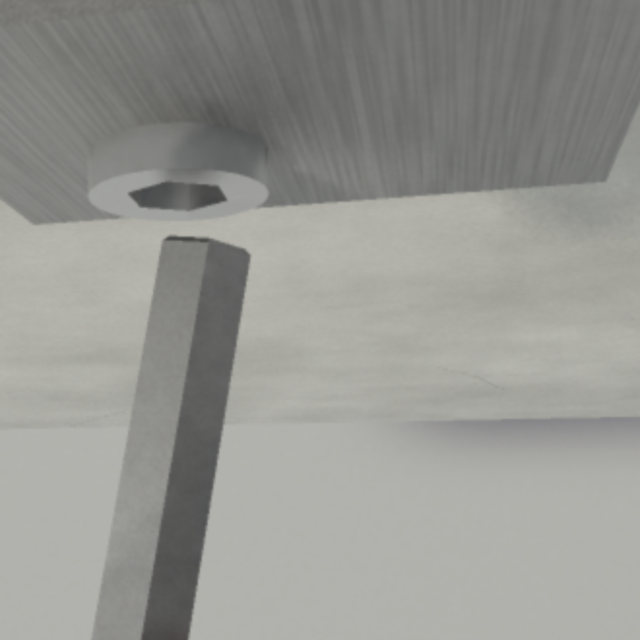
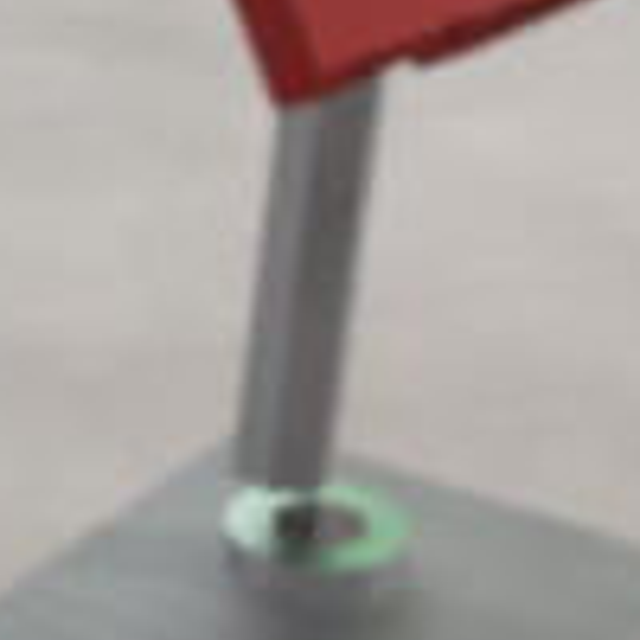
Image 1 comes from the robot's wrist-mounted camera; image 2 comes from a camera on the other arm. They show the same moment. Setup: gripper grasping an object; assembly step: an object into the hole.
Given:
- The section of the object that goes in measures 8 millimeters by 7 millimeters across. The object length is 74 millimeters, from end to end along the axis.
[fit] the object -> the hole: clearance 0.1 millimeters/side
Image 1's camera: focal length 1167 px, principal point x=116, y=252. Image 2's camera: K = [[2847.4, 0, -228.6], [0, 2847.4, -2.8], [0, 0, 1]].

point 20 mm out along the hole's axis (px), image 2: x=329, y=284

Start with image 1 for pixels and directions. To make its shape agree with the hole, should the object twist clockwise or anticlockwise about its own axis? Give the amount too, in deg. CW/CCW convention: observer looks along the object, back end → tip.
anticlockwise, 15°
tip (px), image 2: x=281, y=480

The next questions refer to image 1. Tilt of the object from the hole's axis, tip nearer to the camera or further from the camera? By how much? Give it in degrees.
nearer, 2°

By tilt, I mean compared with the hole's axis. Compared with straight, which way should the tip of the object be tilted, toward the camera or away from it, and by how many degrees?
Away from the camera, 2°
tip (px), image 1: x=205, y=246
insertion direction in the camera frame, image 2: [0.02, 0.95, 0.31]
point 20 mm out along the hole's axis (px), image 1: x=181, y=454

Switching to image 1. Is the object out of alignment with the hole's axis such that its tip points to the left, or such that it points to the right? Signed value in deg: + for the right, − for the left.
10
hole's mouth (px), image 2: x=319, y=523

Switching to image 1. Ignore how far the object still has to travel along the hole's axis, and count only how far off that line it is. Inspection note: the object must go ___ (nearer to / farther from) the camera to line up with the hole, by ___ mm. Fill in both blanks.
Nearer to, 2.1 mm

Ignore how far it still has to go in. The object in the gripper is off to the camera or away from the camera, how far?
Away from the camera, 2.1 mm.
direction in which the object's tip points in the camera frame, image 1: [0.18, -0.97, 0.19]
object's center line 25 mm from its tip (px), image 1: x=151, y=566
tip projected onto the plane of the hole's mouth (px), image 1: x=205, y=204
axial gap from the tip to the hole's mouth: 3.5 mm
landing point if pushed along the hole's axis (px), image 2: x=279, y=522
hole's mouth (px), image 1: x=178, y=196
